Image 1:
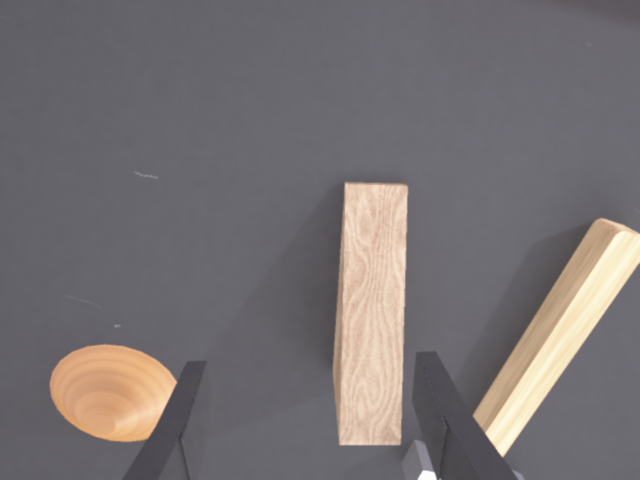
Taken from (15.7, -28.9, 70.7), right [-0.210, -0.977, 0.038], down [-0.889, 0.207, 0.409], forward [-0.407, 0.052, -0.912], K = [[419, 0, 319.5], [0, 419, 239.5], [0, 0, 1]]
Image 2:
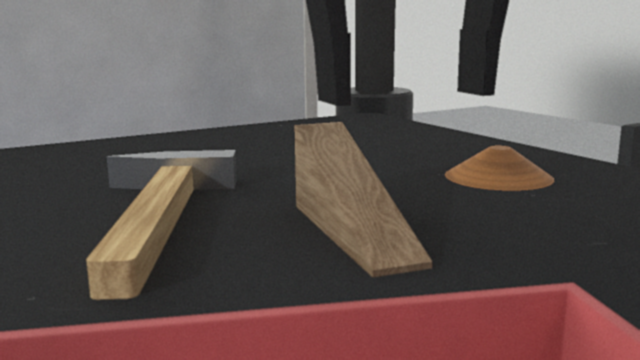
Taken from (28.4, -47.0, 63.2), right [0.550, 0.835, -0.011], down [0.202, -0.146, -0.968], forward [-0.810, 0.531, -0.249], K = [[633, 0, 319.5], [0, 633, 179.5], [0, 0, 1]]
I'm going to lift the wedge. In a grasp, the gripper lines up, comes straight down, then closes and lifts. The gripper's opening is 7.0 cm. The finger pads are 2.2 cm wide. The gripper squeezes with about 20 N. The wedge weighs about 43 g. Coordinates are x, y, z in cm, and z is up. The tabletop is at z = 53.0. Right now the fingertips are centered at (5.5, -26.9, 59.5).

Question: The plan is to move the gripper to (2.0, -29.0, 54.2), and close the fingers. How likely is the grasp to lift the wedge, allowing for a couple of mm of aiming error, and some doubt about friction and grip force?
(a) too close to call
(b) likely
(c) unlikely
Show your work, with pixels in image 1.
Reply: Open fingertips: (295, 353) and (437, 348)
Their height above the table: 1.2 cm
Way in: clear.
The fingers overlap it by 2.9 cm from their tips.
Width at the pads: 2.7 cm
Once gripped, the pads press on it head-on.
Weight: about 43 g
Center of mass: (367, 333), 1.3 cm horizontally from the middle of where it's gripped
The pads can hold that.
Answer: b
